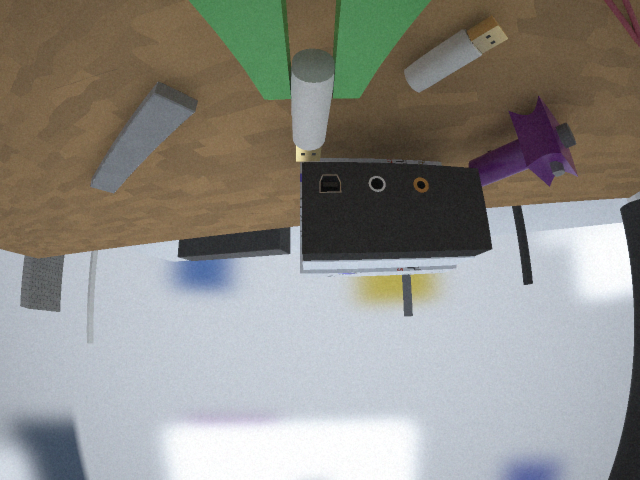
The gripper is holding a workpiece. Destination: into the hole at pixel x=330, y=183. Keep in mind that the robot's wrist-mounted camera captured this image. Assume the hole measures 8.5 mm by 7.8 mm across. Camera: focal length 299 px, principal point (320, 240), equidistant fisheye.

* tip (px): (307, 152)
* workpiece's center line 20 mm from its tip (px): (309, 120)
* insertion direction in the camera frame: [-0.03, 0.24, 0.97]
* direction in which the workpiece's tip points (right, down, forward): [-0.06, 0.21, 0.98]
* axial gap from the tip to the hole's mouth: 29.0 mm
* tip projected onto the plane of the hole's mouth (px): (308, 186)
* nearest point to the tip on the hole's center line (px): (334, 149)

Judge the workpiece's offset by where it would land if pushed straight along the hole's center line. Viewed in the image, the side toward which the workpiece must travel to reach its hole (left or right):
Right

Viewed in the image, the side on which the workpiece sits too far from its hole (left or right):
Left

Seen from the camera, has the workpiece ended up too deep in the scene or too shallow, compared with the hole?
Too shallow

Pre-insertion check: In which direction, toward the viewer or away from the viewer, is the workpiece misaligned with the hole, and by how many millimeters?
Toward the viewer, 2.0 mm

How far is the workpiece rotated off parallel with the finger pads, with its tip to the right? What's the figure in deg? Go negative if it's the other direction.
-3

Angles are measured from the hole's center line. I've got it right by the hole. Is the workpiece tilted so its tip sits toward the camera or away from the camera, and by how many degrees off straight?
Tip away from the camera, 2°

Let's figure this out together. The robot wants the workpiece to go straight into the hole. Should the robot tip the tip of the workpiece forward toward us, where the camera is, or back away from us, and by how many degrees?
Forward toward us, 2 degrees.

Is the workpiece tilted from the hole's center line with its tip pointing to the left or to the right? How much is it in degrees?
left, 2 degrees
